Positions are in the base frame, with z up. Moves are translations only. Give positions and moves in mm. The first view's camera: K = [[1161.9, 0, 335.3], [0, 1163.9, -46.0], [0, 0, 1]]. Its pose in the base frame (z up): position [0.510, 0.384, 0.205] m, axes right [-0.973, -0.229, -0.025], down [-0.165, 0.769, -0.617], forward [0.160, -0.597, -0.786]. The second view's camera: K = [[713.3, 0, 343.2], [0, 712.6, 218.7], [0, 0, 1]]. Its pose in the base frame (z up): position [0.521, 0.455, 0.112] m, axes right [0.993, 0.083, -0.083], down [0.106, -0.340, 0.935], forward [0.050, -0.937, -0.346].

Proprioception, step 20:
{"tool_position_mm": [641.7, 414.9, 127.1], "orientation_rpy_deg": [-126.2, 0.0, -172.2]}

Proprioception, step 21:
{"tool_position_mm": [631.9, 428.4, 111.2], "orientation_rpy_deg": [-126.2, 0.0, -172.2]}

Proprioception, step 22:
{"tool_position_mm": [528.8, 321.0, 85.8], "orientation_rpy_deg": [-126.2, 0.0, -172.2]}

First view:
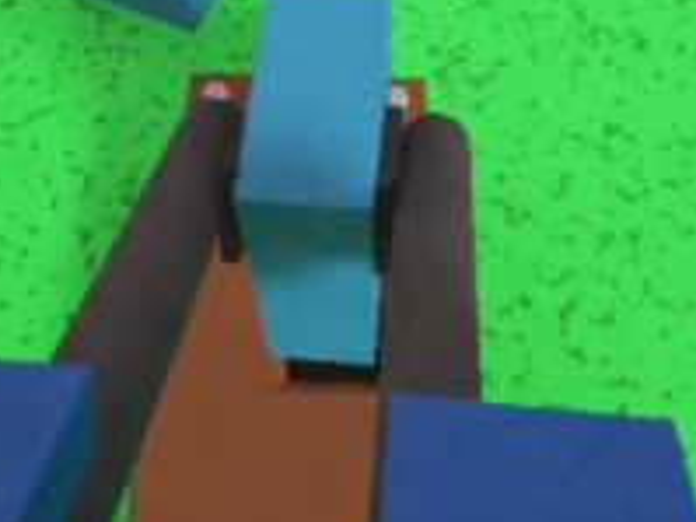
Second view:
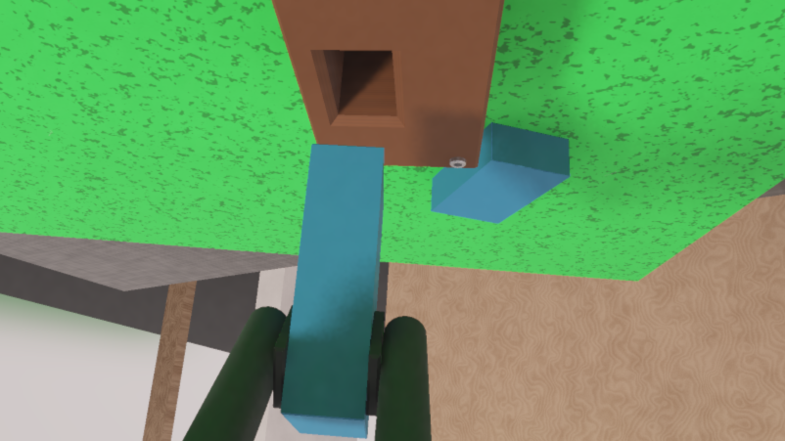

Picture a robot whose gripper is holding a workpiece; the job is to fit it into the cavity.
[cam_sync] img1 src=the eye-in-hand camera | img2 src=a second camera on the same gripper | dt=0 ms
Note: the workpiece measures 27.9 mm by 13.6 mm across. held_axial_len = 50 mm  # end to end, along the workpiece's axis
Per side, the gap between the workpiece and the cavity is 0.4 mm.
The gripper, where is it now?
[528.8, 321.0, 85.8]

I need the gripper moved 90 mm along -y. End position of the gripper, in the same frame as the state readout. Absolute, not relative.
[528.8, 231.0, 85.8]
